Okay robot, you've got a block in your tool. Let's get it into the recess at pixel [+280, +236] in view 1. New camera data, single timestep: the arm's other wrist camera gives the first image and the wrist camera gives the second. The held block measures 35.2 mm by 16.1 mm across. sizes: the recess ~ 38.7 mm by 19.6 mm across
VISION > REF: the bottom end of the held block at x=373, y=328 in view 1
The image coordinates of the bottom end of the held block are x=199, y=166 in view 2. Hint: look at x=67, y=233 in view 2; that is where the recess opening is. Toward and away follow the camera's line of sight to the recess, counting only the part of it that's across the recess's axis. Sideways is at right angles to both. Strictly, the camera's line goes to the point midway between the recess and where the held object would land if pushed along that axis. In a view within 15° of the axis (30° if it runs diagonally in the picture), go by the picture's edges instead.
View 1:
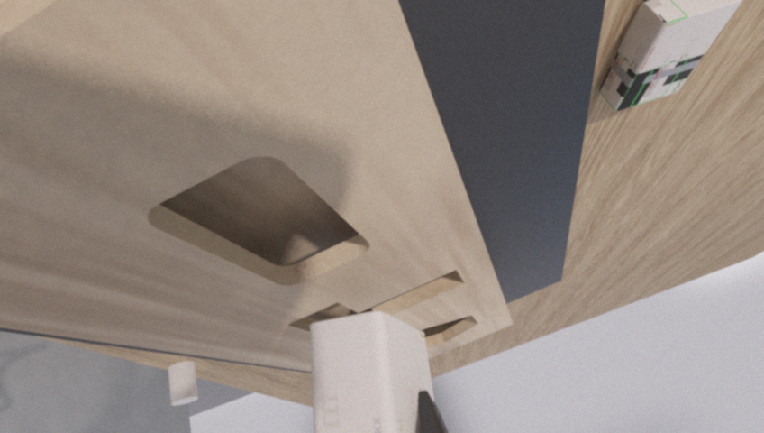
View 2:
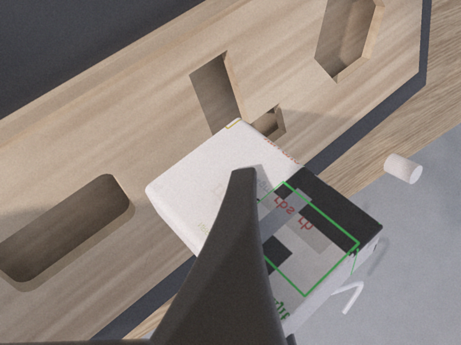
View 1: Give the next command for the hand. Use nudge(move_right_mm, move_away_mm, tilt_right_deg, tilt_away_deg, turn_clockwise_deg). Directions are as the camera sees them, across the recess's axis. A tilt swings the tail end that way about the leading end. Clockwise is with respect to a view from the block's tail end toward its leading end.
nudge(-11.8, -38.7, 12, -5, 1)
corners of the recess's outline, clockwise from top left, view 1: x=132, y=217, x=267, y=147, x=375, y=248, x=288, y=288
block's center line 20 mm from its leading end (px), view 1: x=383, y=423
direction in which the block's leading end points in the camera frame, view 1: [-0.11, -0.90, 0.41]
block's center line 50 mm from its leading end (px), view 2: x=330, y=286
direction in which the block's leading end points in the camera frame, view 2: [-0.65, -0.57, 0.51]
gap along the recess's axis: 0.85 cm
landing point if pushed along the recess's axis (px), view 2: x=184, y=154
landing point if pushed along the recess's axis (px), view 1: x=362, y=295
